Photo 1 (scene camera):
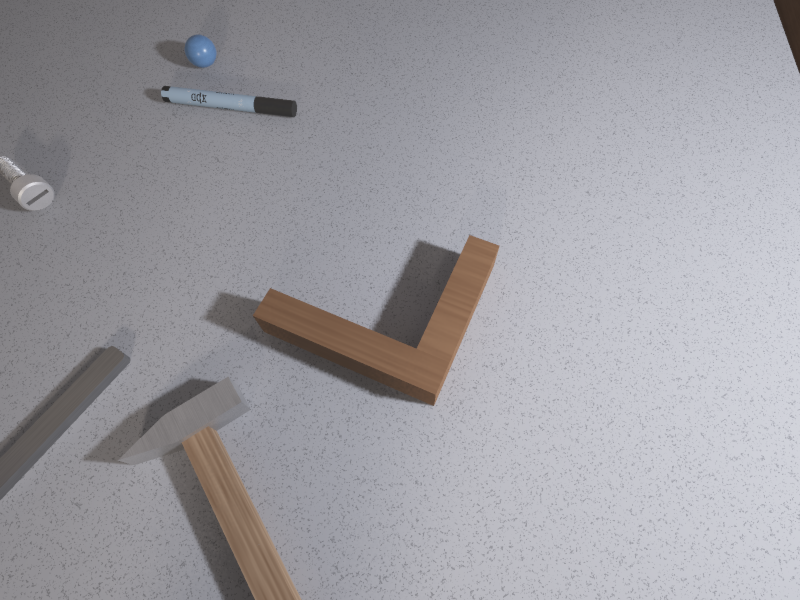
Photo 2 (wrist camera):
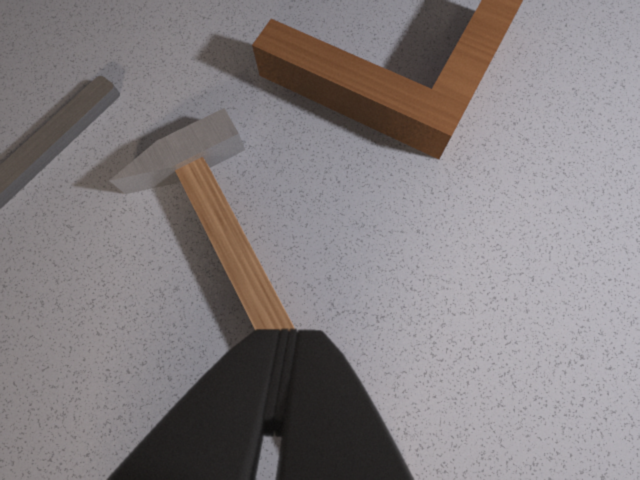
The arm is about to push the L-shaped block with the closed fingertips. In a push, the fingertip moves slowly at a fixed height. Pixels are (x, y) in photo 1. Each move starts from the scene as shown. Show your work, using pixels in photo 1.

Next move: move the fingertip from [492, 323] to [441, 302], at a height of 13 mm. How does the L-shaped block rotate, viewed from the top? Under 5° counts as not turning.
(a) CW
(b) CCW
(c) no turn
Center of mass: [396, 328]
Looking along the push, its line passes 36 mm right of the center of mass.
Pushing on the right turns it counterclockwise.
Answer: b

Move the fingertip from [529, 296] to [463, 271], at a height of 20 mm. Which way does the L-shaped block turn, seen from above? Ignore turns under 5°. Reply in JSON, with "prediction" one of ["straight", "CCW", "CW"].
Center of mass: [396, 328]
Looking along the push, its line passes 66 mm right of the center of mass.
Pushing on the right turns it counterclockwise.
Answer: {"prediction": "CCW"}
